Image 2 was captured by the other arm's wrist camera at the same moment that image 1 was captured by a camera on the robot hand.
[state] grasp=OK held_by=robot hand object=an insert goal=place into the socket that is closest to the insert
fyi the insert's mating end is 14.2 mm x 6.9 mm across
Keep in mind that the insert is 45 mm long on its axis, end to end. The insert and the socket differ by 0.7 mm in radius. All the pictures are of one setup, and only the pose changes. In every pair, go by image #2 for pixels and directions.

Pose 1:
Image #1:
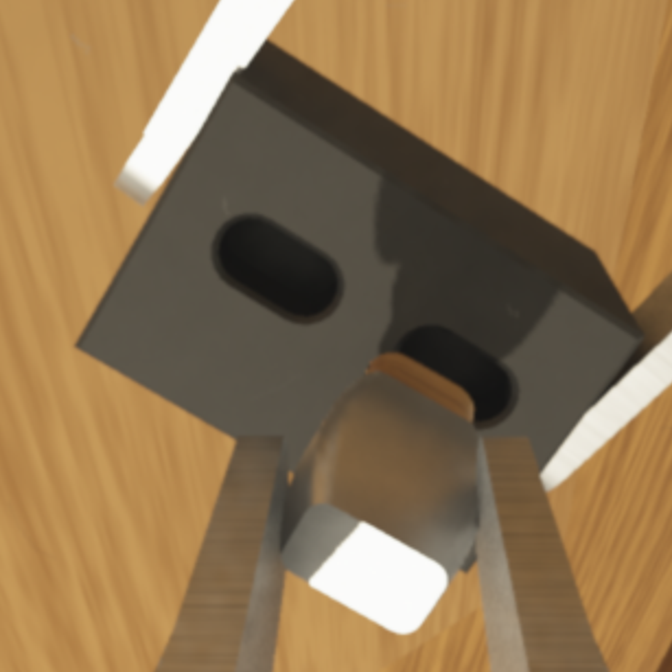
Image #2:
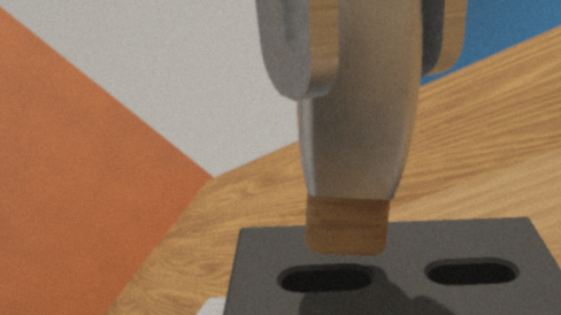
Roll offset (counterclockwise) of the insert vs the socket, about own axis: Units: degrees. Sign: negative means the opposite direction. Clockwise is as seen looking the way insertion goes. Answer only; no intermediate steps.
3.6
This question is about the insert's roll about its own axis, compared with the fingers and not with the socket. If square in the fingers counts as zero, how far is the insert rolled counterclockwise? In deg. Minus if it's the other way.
-28.8
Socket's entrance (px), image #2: (326, 277)

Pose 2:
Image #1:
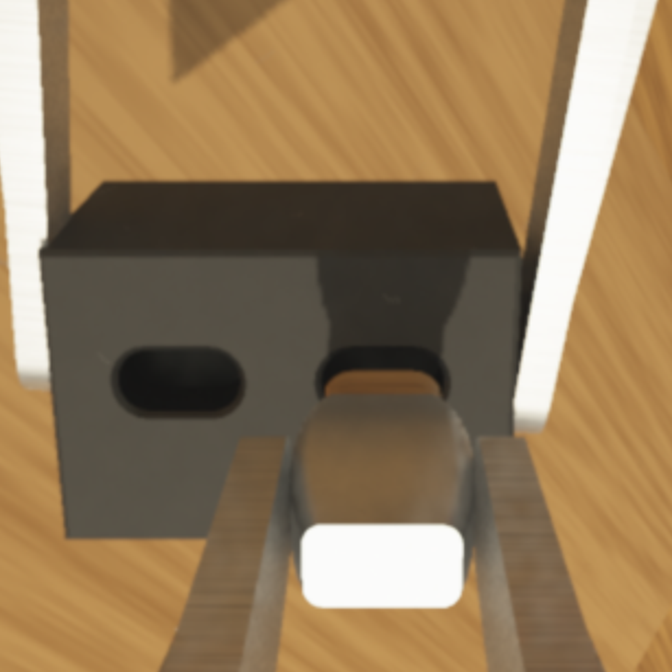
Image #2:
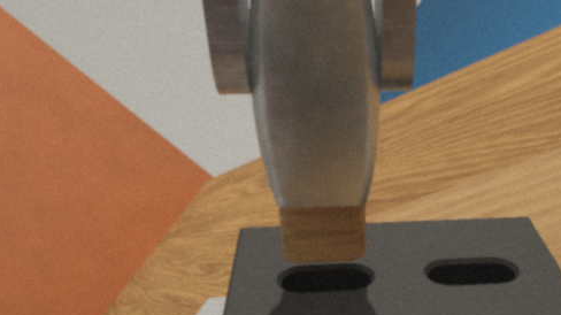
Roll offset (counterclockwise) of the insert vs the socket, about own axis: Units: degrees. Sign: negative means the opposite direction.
0.0
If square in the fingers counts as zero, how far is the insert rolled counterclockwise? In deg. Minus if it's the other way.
0.0
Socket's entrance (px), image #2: (326, 277)

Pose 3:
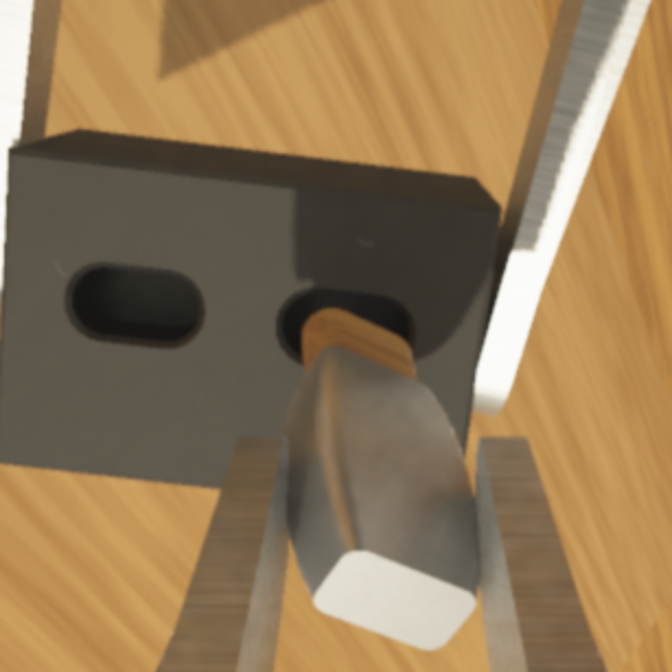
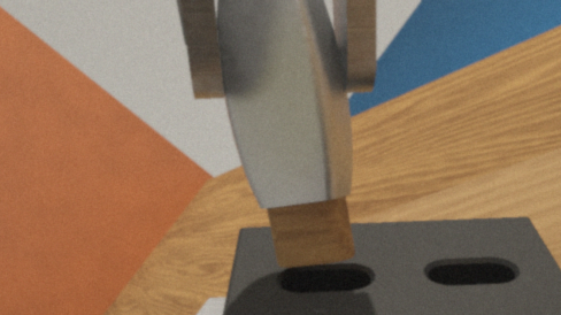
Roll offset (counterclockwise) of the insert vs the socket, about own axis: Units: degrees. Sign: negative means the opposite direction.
-22.9
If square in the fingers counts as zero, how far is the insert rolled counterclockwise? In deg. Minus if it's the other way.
-31.0
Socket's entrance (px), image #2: (326, 277)
